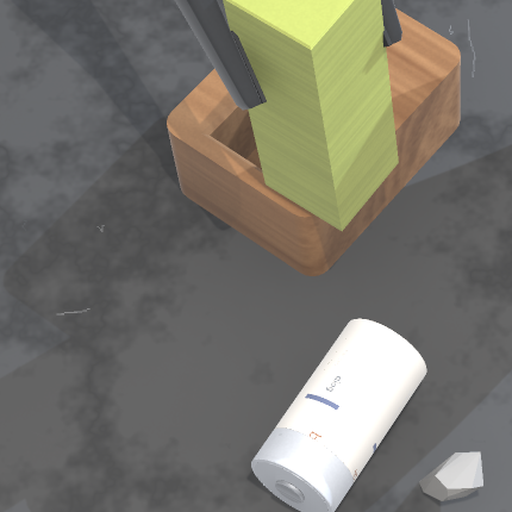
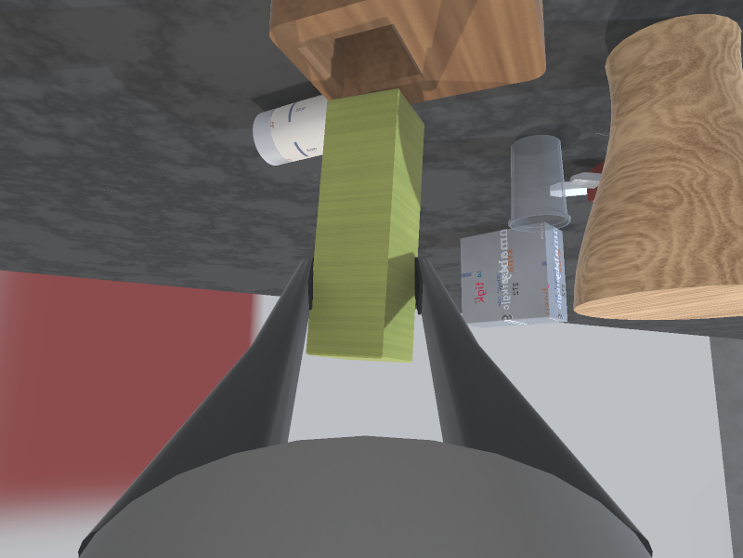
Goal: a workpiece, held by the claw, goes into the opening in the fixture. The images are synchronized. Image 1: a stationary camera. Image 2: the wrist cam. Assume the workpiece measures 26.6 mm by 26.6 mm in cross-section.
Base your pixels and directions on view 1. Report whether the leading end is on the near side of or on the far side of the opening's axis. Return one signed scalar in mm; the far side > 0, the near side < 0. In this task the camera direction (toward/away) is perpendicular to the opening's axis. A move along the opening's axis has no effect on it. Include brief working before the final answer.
View 1: leading end at (332, 174), opening at (277, 124)
View 2: leading end at (377, 111), opening at (364, 65)
Let g be the gap along the axis, d the offset away from view 1's camera, and s the offset to the right in view 1
s ≈ 13.7 mm
In view 1 it looks -15.7 mm out along the axis: 0.58 g + 0.82 d - 0.02 s = -15.7
In view 2 it looks 15.4 mm out along the axis: 0.84 g - 0.5 d + 0.2 s = 15.4
Solving: g = 2.7 mm, d = -20.7 mm
Answer: -20.7

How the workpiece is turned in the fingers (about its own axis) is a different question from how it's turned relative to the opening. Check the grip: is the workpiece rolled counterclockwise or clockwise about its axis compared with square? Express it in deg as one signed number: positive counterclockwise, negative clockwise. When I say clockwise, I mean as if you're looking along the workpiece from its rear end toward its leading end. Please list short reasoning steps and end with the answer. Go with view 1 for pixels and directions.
Across its leading end, its midline runs from (304, 207) to (359, 142)
Square in the fingers, that would run from (292, 195) to (372, 154)
So it's rolled about 25° counterclockwise
Answer: 25

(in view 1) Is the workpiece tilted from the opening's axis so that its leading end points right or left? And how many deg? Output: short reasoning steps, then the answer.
Leading end at (332, 174)
50 mm back along its center line: (315, 74)
If it were straight, that would be at (322, 66)
The difference has a component of 7.7 px left
At about 3.9 px/mm, that's 7.7 / 3.9 = 2.0 mm
Its rear end leans asin(2.0 / 50) = 2° that way, so its leading end points right
Answer: 2 deg right

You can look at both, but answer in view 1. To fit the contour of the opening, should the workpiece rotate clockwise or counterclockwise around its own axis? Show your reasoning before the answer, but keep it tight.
Across its leading end, its midline runs from (304, 207) to (359, 142)
Matched to the opening, that would run from (303, 206) to (360, 142)
So it's rolled about 2° counterclockwise
Answer: clockwise

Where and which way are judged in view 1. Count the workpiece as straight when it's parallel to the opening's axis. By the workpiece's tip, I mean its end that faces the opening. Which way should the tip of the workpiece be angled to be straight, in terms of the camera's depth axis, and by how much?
Toward the camera, 2°
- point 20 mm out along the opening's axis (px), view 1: (272, 82)
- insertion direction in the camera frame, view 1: [0.01, 0.47, 0.88]
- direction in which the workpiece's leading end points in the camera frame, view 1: [0.04, 0.43, 0.90]
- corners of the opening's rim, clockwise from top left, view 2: (304, 50), (390, 28), (419, 78), (343, 94)
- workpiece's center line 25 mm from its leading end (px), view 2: (373, 177)
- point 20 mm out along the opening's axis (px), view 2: (363, 123)
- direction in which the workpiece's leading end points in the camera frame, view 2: [0.07, -0.98, 0.17]
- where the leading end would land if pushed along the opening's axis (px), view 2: (377, 104)
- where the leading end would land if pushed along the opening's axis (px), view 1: (332, 179)

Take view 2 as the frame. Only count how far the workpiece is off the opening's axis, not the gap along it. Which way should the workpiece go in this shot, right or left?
It should go left.
